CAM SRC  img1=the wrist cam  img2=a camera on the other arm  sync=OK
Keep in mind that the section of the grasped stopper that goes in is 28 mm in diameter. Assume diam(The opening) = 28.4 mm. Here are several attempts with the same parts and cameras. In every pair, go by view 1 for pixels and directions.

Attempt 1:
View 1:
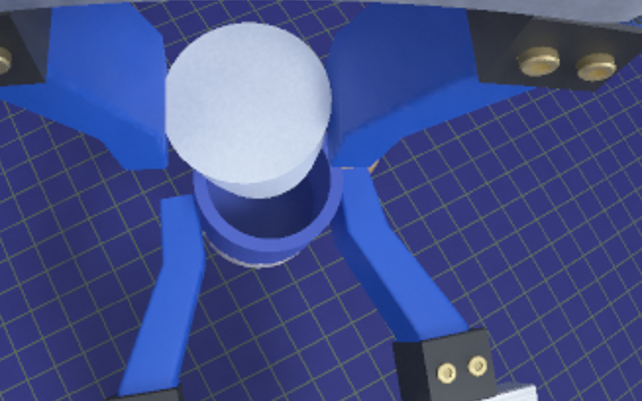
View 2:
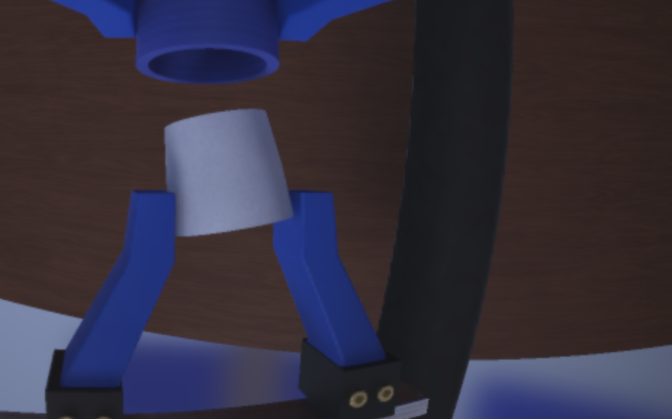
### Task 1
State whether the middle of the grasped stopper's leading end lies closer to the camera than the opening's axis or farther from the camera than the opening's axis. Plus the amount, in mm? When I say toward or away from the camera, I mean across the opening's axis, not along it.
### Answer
3.8 mm farther
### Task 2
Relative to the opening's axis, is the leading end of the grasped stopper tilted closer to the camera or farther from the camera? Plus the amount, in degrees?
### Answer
4 degrees farther

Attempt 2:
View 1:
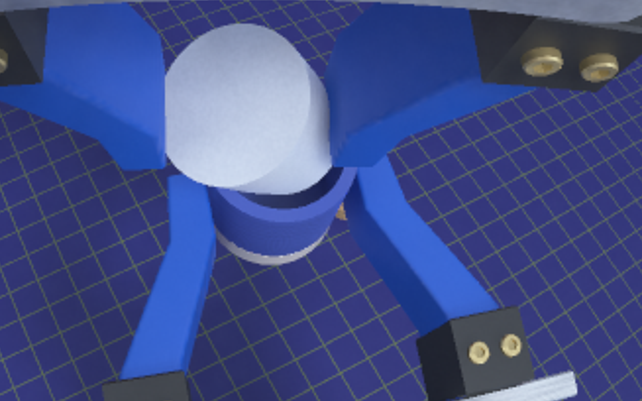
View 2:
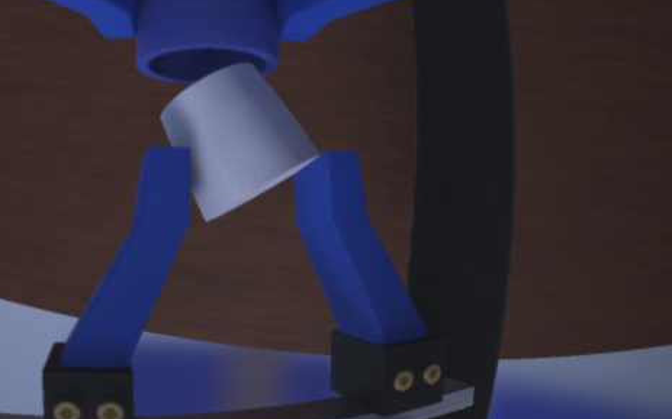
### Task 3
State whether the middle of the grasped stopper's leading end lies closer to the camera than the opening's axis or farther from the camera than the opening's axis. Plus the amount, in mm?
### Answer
0.1 mm closer
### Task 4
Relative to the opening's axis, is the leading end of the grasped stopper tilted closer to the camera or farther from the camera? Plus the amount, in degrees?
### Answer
18 degrees farther
